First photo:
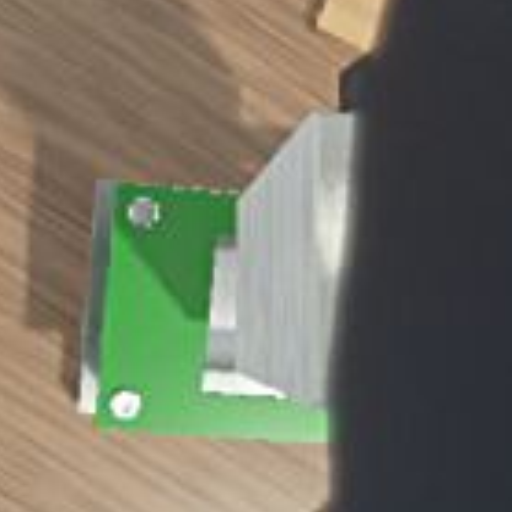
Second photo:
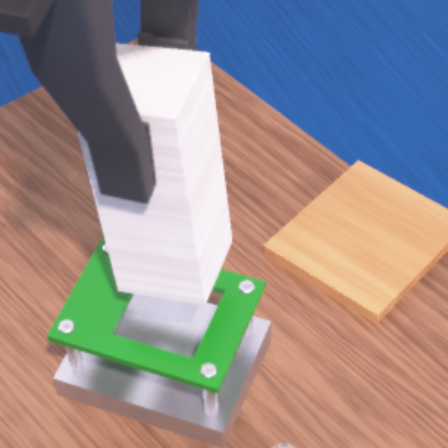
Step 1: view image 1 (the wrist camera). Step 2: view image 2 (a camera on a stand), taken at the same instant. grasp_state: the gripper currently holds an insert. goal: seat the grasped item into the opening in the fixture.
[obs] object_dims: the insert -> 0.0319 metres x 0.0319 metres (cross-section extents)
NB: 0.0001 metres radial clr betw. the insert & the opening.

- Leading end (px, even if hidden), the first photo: [321, 287]
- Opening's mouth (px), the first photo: [287, 320]
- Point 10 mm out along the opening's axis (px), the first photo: [300, 325]
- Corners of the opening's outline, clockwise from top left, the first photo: [217, 234], [369, 249], [353, 402], [202, 393]
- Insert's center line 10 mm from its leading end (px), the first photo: [331, 285]
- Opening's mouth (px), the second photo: [168, 311]
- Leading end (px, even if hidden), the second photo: [176, 266]
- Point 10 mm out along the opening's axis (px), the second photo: [166, 294]
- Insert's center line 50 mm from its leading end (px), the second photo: [155, 154]
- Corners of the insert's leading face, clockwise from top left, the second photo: [150, 231], [230, 243], [204, 304], [120, 291]
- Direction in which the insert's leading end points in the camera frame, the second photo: [0.09, 0.62, 0.78]
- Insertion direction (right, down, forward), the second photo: [0.02, 0.52, 0.85]
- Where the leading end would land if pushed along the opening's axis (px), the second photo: [179, 295]
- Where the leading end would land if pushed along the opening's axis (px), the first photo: [297, 282]
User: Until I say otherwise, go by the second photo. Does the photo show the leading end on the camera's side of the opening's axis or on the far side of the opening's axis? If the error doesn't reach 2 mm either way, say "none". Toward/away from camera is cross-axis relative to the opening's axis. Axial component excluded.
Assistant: Far side
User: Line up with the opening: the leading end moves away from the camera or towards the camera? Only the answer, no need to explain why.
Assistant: Towards
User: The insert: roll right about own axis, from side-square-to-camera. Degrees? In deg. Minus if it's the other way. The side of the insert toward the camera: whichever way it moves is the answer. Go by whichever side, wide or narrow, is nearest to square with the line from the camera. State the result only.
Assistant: -26.3
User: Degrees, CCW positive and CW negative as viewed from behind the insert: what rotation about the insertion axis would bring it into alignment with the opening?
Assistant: -4.2°
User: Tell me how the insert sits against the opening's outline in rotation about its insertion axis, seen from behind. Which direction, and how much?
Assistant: Counterclockwise, 4.2 degrees
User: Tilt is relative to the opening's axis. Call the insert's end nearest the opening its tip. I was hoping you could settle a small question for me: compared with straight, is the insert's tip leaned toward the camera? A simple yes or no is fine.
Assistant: Yes
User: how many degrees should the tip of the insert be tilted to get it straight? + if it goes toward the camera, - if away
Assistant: -7.4°
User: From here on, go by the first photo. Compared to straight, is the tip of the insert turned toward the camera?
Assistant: No
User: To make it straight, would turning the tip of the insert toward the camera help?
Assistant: Yes
